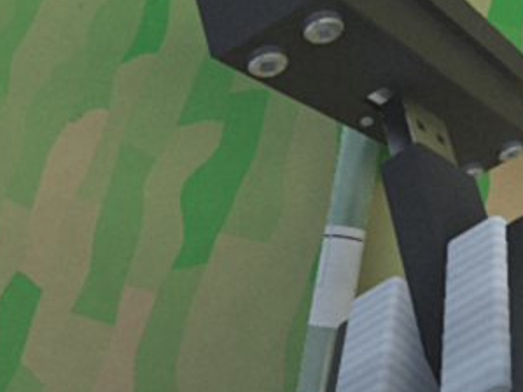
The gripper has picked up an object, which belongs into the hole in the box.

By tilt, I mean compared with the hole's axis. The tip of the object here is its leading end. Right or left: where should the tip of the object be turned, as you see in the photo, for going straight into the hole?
left
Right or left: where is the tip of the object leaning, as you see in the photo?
right
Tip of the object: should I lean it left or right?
Left.
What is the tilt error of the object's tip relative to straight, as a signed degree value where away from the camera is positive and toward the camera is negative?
+11°
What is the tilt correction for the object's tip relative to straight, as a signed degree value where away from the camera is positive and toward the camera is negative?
-11°
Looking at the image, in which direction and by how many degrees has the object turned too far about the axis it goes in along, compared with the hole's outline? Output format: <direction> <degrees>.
counterclockwise 5
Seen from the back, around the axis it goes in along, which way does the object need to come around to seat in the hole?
Clockwise
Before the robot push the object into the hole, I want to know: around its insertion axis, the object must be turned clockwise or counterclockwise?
Clockwise
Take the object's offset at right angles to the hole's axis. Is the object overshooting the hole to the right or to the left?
right
